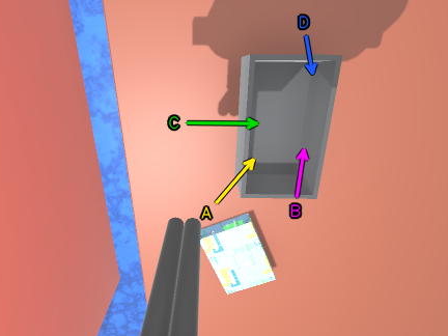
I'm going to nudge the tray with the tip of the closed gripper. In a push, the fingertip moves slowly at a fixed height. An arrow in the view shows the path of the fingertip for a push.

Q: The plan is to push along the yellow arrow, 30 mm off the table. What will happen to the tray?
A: It slides, and turns counterclockwise by about 15° (seen from above).
